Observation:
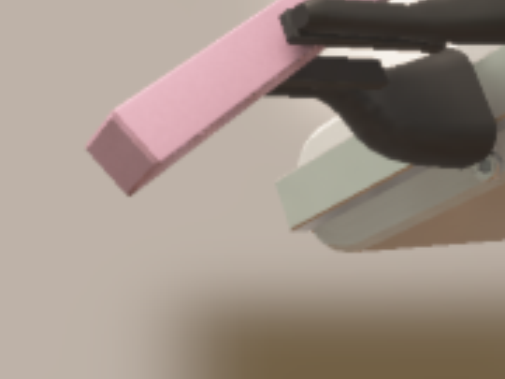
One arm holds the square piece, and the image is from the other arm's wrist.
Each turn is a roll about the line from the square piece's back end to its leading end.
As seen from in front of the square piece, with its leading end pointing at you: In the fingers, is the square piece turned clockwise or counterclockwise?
counterclockwise
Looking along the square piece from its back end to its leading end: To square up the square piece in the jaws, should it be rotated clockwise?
no
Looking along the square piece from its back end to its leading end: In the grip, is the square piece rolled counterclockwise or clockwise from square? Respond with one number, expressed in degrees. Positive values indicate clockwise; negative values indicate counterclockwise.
8
